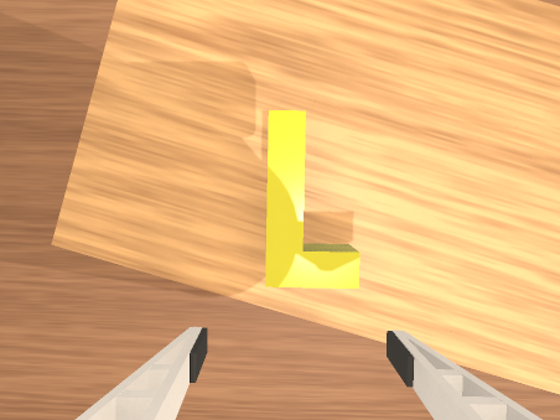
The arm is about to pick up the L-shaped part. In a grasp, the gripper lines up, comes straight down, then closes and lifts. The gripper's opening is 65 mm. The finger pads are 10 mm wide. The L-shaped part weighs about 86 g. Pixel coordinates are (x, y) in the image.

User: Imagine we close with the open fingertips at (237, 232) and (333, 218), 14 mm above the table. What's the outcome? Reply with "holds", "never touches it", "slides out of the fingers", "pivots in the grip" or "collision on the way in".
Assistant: holds
